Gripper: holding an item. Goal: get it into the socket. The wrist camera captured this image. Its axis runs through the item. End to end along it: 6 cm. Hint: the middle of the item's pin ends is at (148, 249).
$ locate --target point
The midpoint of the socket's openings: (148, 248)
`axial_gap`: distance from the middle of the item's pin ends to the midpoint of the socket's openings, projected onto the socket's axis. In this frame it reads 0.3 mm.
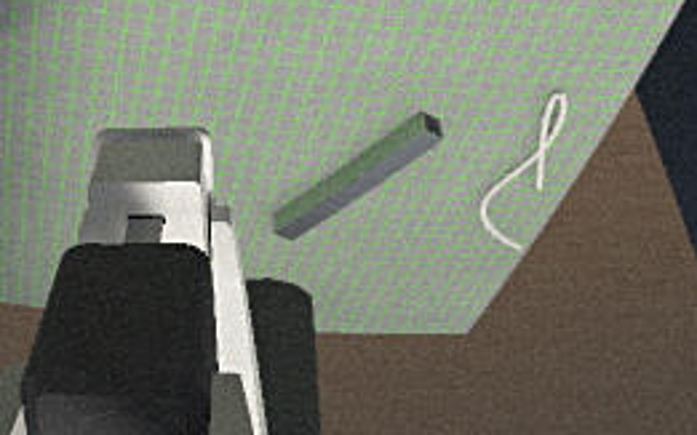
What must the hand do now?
It's lined up and straight, so slide it straight in.
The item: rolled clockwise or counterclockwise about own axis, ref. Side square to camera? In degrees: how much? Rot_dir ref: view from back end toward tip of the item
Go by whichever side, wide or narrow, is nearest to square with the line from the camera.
counterclockwise, 11.5°
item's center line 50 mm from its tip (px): (122, 410)
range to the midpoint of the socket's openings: 19.9 cm
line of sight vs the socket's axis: 30.0°
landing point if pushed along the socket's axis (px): (148, 248)
